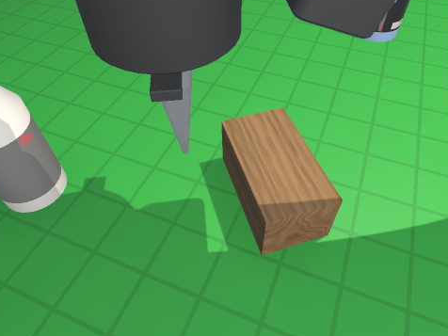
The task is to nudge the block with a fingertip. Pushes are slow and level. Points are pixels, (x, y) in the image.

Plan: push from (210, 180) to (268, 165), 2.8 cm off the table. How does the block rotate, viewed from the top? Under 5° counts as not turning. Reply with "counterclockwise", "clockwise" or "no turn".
clockwise
